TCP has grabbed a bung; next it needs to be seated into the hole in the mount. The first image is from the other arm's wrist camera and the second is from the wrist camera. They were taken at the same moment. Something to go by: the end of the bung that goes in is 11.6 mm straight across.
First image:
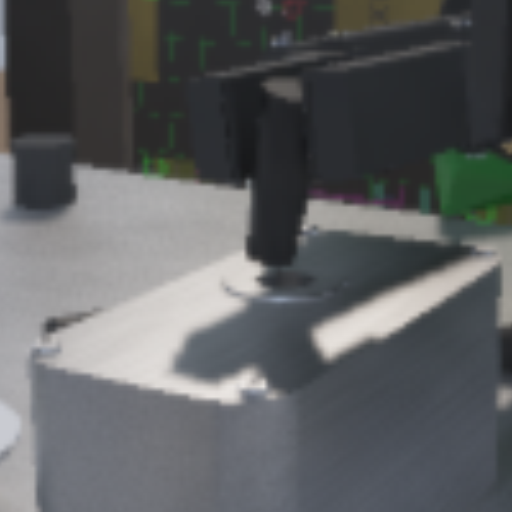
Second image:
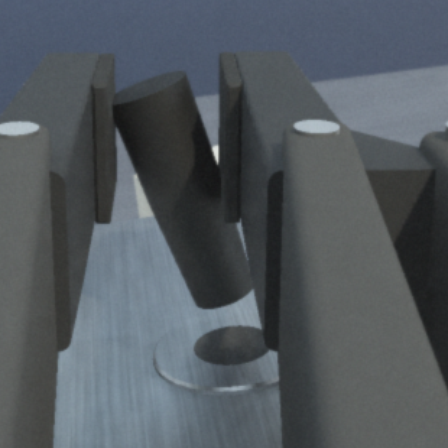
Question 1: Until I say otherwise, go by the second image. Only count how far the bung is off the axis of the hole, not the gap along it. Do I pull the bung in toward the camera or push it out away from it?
Pull it in toward the camera, 5 mm.
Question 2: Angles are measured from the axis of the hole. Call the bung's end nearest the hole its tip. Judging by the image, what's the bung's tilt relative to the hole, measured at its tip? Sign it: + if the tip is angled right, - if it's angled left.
13°
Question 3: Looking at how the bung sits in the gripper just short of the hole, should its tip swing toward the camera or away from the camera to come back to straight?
Its tip should swing 2° away from the camera.
